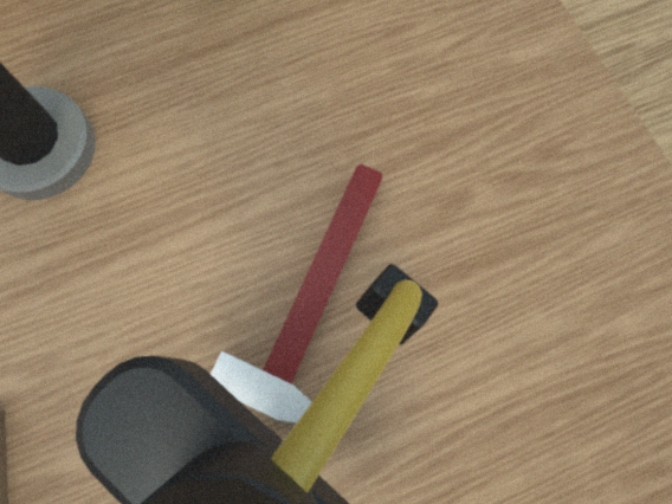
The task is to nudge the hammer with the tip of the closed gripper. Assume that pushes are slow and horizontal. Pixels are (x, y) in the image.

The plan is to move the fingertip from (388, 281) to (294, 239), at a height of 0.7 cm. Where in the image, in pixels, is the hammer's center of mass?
(272, 377)

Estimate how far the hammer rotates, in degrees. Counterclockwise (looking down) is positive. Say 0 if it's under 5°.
26
